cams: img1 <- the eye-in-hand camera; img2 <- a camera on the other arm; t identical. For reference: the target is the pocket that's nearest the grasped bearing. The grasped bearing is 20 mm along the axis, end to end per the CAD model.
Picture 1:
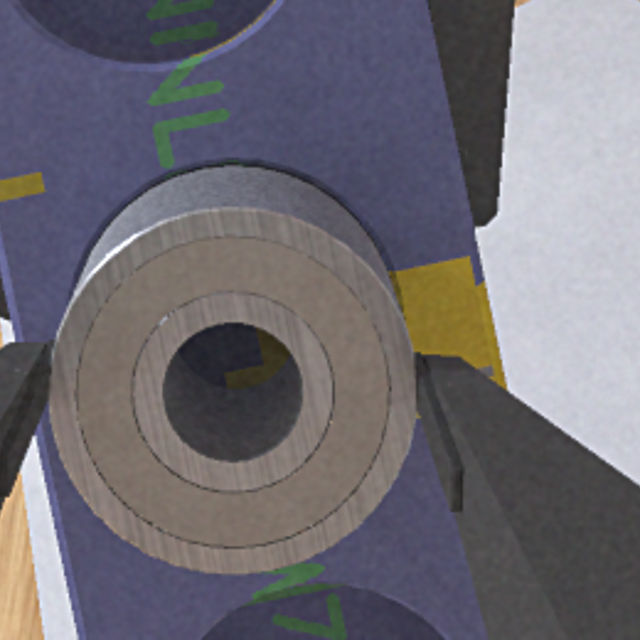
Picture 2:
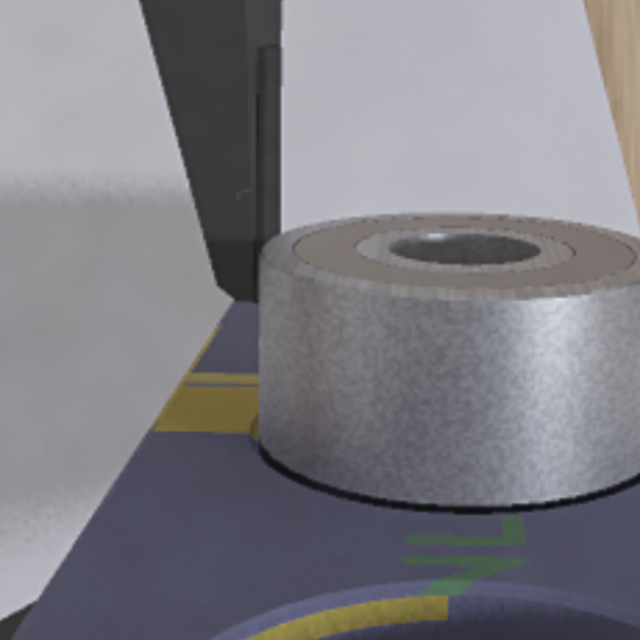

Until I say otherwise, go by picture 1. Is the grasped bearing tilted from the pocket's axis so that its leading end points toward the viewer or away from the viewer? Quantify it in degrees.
0 deg
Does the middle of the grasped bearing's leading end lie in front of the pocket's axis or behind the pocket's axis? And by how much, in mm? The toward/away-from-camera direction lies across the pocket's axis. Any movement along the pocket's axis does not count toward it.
0 mm
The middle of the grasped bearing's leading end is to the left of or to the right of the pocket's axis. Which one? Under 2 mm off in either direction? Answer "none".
none
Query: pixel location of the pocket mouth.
(235, 327)
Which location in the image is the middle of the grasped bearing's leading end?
(235, 327)
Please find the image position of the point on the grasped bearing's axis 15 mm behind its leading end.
(233, 374)
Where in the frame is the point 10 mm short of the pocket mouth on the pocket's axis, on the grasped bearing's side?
(234, 356)
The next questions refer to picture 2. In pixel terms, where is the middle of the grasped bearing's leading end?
(460, 424)
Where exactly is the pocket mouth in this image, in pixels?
(460, 427)
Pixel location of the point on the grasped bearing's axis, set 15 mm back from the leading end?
(463, 292)
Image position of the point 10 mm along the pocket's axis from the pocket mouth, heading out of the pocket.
(462, 339)
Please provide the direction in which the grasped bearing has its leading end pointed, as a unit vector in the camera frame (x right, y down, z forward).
[-0.02, 1.00, 0.05]
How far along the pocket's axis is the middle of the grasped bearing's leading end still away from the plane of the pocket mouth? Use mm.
0 mm
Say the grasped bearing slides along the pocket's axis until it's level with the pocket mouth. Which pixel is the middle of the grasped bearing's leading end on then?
(460, 427)
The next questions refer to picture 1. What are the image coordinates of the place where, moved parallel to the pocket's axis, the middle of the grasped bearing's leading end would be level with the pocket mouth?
(235, 327)
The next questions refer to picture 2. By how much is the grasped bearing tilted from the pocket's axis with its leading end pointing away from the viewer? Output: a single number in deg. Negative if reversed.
0
